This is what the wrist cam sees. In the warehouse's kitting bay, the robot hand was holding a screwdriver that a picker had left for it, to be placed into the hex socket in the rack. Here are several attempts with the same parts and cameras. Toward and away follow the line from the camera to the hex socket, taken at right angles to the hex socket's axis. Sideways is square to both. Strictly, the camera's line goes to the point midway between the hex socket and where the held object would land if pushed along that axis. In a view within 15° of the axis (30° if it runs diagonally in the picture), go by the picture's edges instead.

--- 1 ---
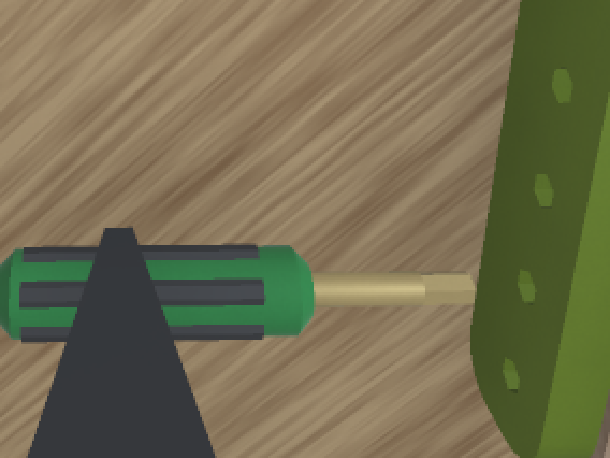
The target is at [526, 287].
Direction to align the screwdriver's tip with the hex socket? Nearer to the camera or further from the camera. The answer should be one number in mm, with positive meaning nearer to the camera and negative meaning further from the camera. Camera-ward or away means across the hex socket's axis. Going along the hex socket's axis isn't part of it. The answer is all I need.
0.0
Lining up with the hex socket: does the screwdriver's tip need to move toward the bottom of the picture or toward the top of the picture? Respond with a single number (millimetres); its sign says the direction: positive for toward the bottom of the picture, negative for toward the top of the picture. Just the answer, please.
0.0
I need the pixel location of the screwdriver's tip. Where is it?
[470, 287]
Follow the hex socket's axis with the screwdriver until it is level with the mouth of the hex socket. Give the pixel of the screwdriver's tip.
[526, 287]

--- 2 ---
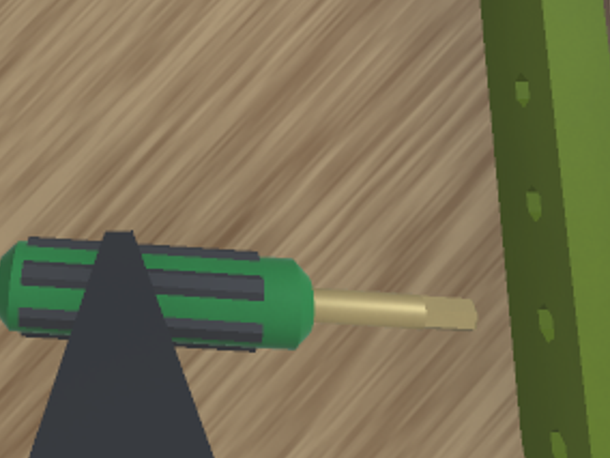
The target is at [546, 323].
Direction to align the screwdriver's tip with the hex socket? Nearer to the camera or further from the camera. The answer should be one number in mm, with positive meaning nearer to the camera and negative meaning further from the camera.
3.8
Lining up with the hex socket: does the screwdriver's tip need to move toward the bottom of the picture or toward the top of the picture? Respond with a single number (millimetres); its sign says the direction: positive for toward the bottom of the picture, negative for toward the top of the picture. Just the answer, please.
1.2
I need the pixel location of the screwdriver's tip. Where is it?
[472, 315]
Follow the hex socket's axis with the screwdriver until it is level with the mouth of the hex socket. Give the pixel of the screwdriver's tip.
[536, 316]

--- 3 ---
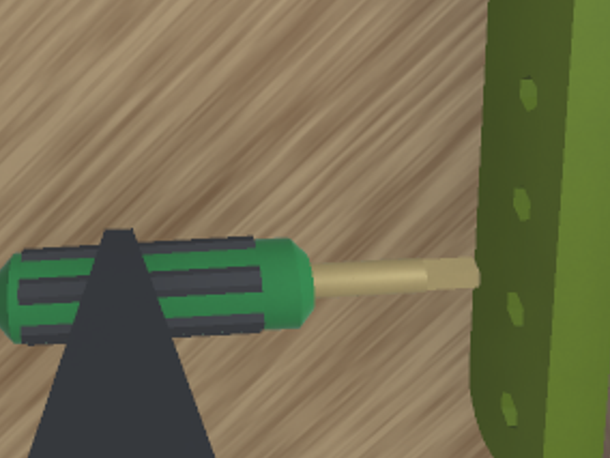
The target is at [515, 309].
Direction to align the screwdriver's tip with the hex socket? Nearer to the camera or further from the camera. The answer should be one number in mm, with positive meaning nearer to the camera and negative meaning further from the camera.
-3.8
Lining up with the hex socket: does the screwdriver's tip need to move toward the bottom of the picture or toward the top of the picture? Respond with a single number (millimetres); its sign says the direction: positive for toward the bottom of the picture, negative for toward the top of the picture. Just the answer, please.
6.7
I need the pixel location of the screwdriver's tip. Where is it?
[474, 271]
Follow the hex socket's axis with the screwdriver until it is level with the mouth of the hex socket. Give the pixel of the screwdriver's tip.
[517, 271]
